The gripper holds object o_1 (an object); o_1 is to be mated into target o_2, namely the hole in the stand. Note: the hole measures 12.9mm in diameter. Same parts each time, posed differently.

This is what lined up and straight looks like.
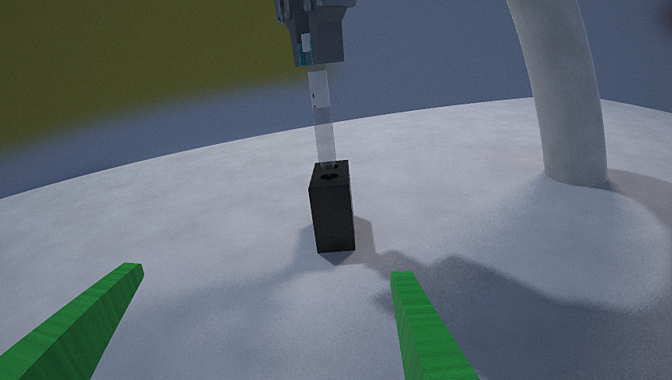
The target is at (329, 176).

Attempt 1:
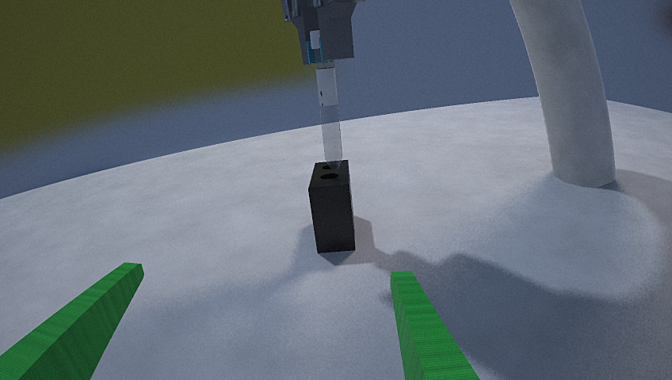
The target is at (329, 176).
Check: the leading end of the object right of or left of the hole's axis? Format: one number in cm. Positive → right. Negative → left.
0.44
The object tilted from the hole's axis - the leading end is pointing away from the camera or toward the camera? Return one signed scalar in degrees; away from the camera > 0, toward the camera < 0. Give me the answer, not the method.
2

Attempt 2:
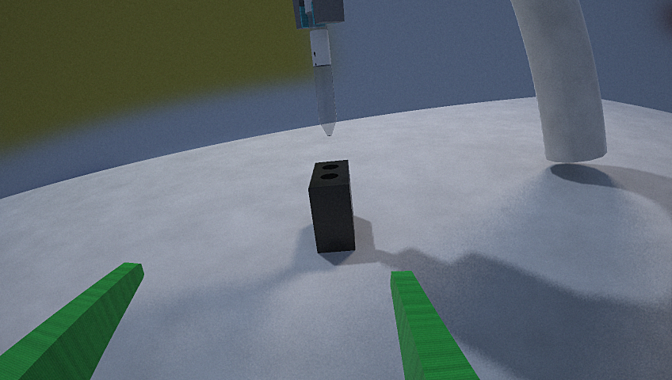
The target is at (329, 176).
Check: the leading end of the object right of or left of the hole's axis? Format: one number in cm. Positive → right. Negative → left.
0.34
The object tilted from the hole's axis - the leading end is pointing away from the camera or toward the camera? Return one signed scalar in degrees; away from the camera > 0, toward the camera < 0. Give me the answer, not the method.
-5

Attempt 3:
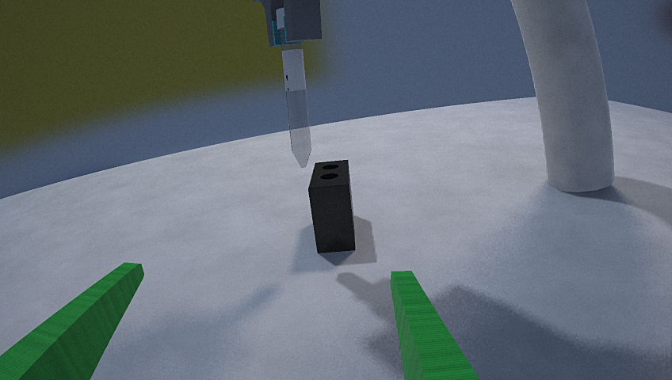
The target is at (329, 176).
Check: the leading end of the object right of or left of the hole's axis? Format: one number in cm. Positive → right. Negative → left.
-1.64
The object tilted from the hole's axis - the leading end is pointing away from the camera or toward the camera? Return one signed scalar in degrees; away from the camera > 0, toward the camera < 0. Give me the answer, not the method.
0

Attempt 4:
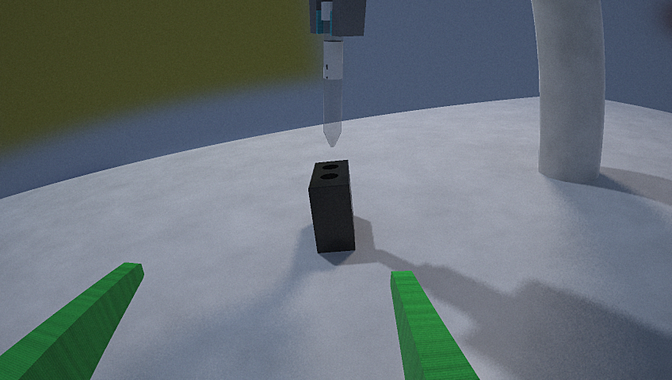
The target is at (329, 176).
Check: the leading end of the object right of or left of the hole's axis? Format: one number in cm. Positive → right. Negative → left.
0.45
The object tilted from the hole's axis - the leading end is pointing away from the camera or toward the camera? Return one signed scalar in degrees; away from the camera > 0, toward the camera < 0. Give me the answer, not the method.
9
